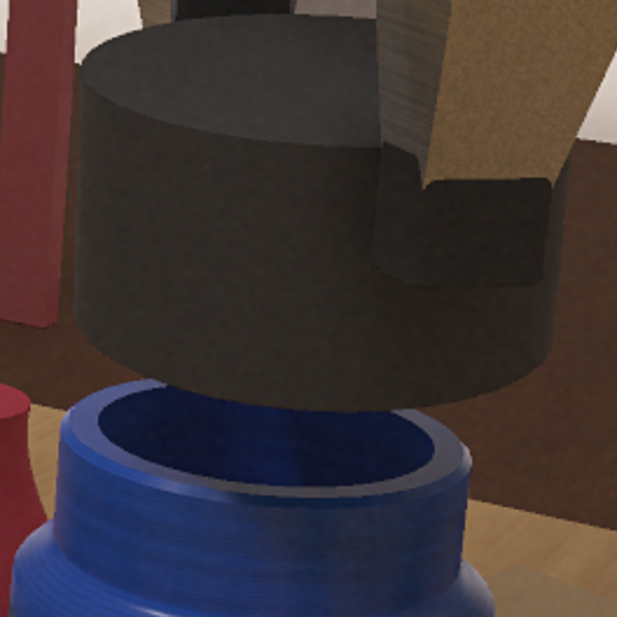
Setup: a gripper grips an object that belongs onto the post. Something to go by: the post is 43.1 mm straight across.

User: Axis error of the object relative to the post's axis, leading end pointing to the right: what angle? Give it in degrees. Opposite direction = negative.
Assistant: 2

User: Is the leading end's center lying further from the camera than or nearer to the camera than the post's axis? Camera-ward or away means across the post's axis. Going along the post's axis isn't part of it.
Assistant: Nearer

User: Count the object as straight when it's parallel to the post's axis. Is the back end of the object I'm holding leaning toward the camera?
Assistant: Yes.
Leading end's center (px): (312, 319)
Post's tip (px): (265, 431)
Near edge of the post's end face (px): (258, 494)
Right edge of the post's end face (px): (463, 450)
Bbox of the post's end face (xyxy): [69, 375, 462, 497]
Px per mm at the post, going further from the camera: 2.8
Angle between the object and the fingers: 6 degrees
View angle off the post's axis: 73 degrees
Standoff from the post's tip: 14.3 mm
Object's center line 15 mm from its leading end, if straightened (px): (325, 173)
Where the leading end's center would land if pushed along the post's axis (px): (300, 454)
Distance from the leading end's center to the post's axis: 7.7 mm
